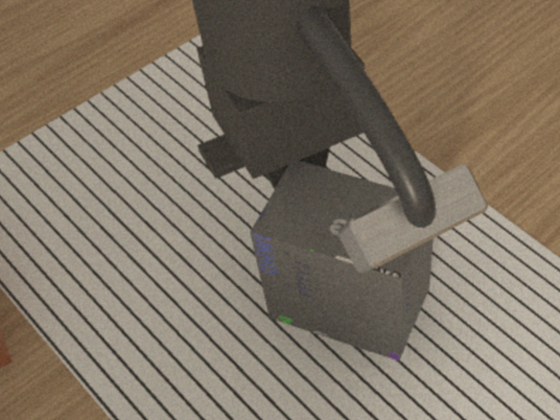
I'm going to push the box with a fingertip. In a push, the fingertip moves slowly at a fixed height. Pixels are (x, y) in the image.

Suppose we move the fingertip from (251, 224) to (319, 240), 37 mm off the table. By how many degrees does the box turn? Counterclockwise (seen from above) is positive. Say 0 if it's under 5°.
-19
